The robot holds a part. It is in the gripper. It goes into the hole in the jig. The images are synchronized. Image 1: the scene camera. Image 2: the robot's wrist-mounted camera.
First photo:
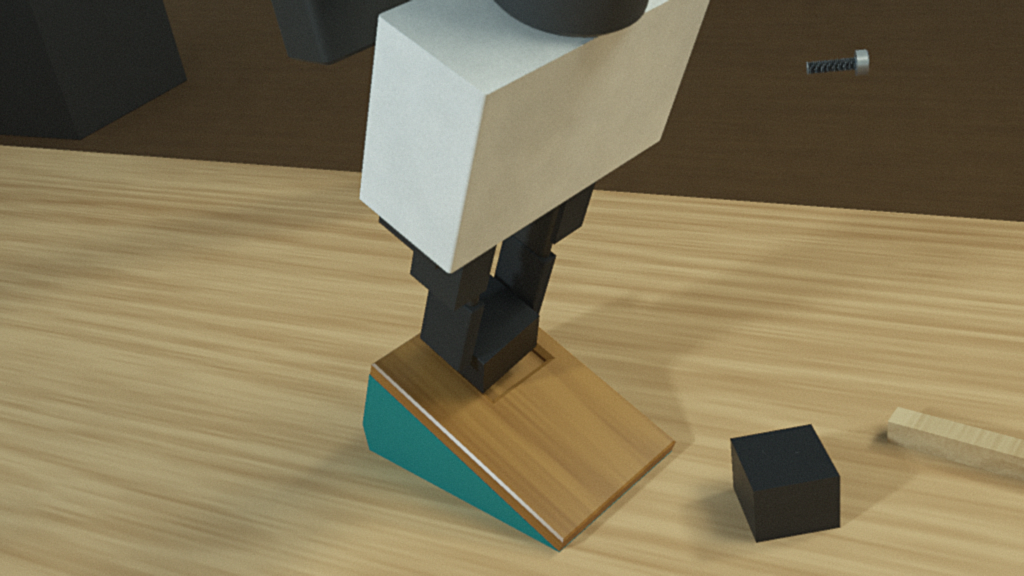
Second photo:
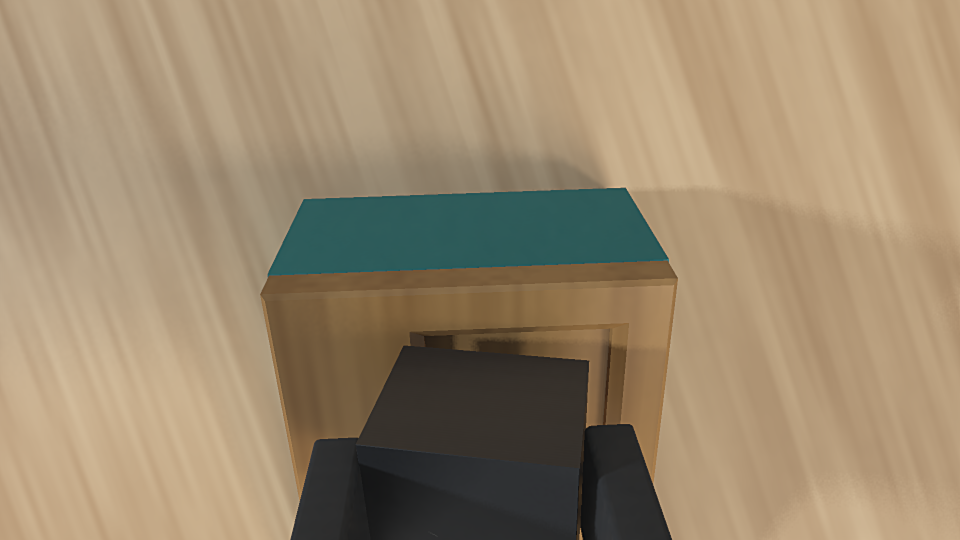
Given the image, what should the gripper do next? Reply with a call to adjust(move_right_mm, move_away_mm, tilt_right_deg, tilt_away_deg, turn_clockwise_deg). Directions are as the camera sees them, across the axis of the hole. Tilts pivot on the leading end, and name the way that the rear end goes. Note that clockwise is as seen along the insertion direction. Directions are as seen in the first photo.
adjust(3.8, 2.2, 6, 11, 1)
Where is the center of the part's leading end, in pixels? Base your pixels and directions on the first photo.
(483, 345)
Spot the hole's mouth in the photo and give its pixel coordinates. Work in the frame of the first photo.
(492, 352)
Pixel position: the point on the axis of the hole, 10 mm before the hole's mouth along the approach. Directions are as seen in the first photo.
(497, 334)
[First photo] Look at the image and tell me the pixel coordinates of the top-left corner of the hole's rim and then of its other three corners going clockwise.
(436, 346), (491, 309), (547, 357), (493, 397)
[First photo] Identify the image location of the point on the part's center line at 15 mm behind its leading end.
(483, 324)
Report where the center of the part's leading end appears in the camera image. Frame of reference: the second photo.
(496, 425)
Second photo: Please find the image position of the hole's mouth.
(519, 414)
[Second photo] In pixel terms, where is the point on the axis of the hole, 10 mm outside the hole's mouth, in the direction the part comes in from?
(525, 458)
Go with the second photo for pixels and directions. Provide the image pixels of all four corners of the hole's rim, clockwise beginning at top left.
(423, 342), (615, 334), (604, 478), (433, 486)
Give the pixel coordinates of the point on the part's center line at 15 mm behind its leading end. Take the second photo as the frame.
(478, 498)
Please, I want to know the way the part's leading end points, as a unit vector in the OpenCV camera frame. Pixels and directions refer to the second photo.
[0.18, -0.48, 0.86]
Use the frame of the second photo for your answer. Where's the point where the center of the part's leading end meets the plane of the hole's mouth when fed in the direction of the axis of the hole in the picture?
(494, 405)
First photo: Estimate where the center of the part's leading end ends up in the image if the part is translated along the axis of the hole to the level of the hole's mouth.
(481, 354)
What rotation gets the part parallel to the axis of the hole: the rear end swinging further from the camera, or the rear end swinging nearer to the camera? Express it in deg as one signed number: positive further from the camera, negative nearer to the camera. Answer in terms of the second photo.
0
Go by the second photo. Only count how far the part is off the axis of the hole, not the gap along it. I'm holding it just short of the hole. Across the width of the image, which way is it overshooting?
To the left.
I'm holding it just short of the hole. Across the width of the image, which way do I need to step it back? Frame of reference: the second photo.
To the right.
